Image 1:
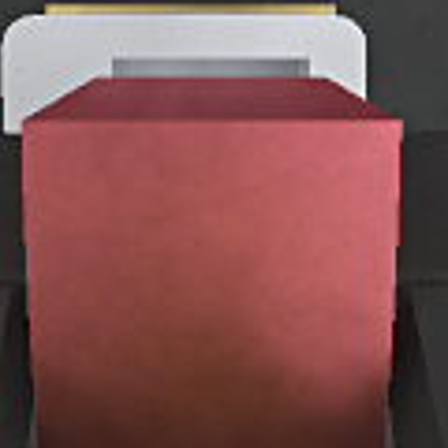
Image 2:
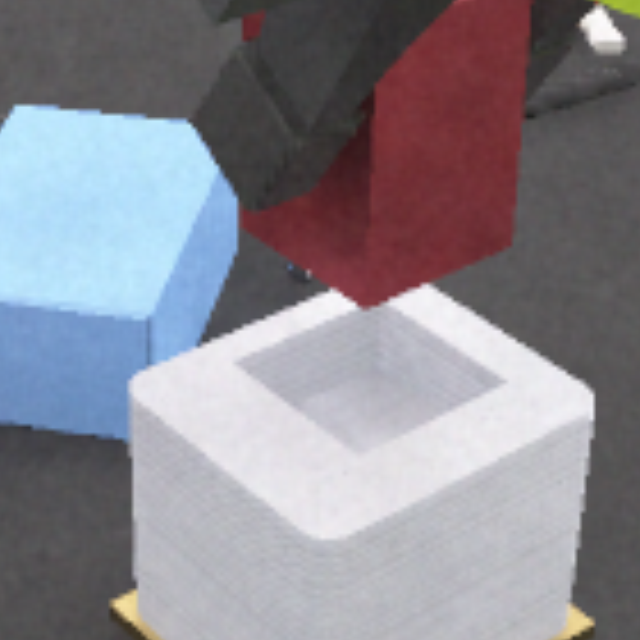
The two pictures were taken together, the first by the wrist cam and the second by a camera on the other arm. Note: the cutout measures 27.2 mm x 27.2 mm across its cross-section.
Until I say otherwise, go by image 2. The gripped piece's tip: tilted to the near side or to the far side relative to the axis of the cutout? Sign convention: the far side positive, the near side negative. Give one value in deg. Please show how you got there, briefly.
Tip at [376, 236]
20 mm back along its center line: [381, 102]
If it were straight, that would be at [381, 102]
The difference has a component of 0.0 px to the near side
At about 3.61 px/mm, that's 0.0 / 3.61 = 0.0 mm
Its tail end leans asin(0.0 / 20) = 0° that way
Answer: 0
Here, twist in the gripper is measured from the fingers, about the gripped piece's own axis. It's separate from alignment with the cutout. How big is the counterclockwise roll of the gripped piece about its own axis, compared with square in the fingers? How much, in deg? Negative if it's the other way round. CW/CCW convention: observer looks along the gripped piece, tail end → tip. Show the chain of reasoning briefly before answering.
Across its tip, its midline runs from [301, 267] to [447, 207]
Square in the fingers, that would run from [301, 267] to [447, 207]
So it's rolled about 0°
Answer: 0
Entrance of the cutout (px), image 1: [211, 155]
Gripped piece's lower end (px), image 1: [211, 188]
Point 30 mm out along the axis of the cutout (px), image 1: [211, 204]
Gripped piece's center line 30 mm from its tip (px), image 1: [211, 266]
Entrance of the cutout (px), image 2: [370, 372]
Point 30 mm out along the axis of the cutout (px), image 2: [378, 183]
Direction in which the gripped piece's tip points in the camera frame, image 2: [-0.01, 0.85, 0.52]
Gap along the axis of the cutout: 21.9 mm
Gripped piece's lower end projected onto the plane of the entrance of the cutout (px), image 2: [370, 372]
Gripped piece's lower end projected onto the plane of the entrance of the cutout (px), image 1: [211, 155]
